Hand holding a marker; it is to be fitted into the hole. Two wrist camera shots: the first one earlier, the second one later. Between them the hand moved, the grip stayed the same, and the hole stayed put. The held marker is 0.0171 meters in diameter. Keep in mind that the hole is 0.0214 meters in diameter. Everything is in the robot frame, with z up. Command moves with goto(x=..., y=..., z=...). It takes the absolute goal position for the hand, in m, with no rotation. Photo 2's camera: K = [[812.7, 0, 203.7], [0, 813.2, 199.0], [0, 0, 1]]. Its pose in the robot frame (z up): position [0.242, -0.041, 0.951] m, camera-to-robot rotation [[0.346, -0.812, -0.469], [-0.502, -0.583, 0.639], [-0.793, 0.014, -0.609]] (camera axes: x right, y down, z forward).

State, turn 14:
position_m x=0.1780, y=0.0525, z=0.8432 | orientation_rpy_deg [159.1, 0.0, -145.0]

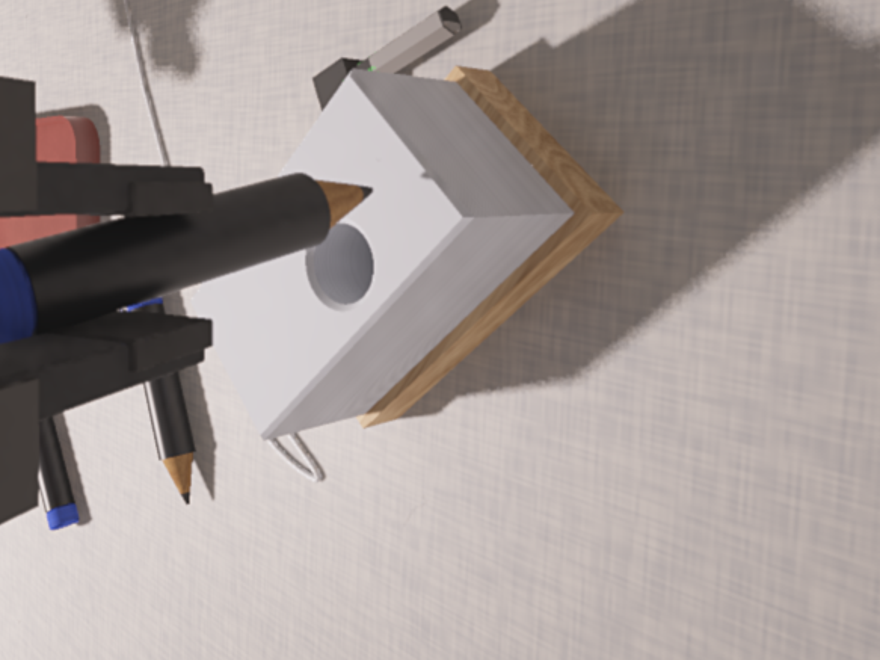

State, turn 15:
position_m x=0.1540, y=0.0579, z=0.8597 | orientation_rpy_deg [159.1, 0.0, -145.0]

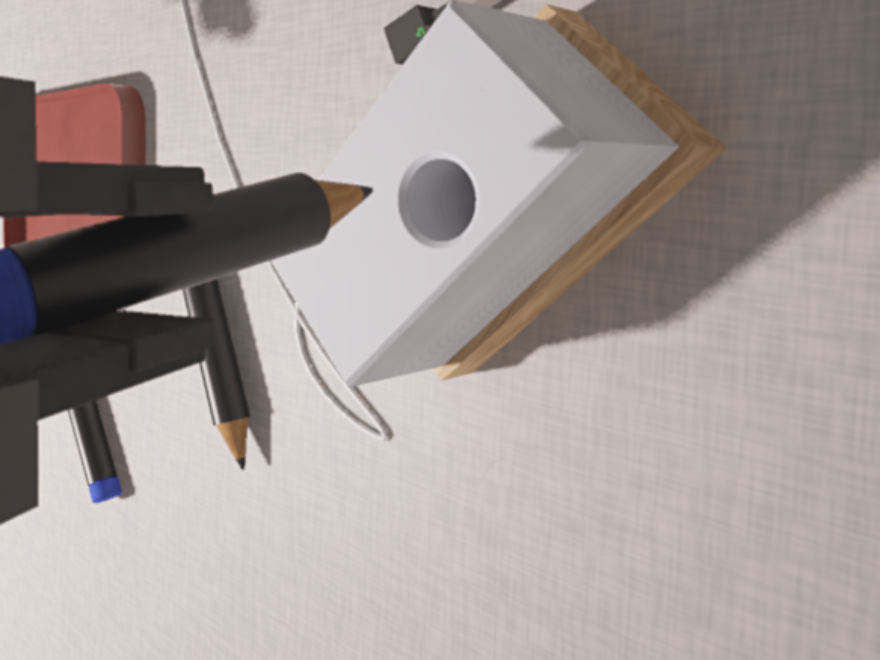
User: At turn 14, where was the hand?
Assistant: x=0.1780, y=0.0525, z=0.8432

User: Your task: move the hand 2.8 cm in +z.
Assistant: goto(x=0.1540, y=0.0579, z=0.8877)

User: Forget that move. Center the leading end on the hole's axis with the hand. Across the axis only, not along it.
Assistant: goto(x=0.1518, y=0.0562, z=0.8597)

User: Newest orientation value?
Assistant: [159.1, 0.0, -145.0]
